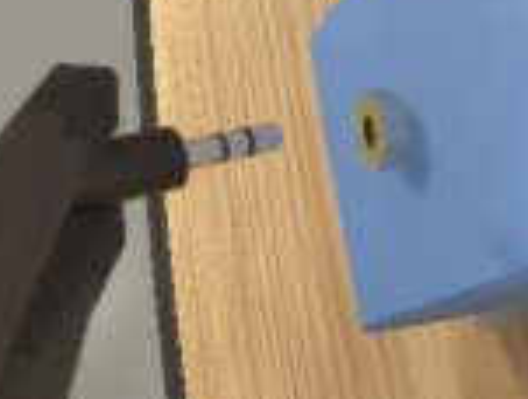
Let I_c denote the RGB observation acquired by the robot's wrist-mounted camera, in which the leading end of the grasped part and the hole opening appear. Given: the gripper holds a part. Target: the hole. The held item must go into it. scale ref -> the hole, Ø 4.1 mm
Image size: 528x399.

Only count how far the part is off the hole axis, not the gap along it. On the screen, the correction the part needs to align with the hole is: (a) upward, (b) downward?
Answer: (b) downward
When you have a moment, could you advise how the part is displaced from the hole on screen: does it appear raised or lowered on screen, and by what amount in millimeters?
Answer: Raised, 0.8 mm
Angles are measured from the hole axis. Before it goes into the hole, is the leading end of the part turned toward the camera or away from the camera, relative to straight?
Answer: away
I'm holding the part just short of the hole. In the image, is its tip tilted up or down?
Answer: Up
